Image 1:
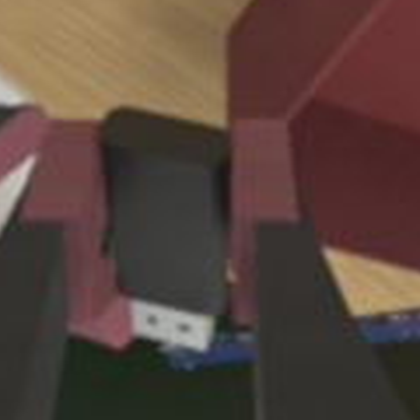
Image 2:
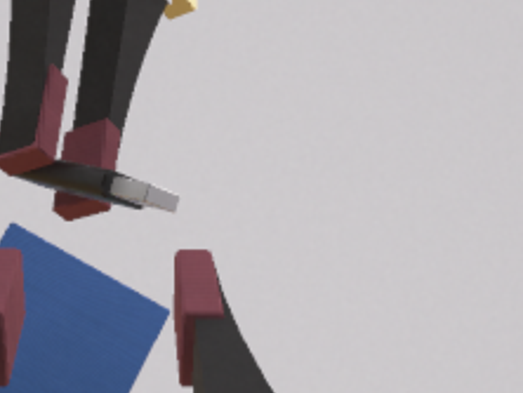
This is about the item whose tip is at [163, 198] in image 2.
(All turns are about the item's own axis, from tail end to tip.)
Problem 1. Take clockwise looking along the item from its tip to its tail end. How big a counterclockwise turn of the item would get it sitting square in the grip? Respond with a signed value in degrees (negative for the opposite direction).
-16
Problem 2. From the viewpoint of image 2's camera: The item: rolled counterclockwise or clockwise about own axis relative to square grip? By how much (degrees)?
16 deg counterclockwise
